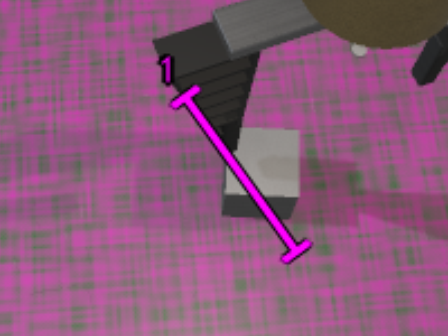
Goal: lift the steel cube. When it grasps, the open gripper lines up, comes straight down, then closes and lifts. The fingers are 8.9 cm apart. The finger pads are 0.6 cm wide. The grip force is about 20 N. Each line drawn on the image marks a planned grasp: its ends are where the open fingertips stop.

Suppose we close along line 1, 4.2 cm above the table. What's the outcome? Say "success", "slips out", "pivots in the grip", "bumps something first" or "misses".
misses
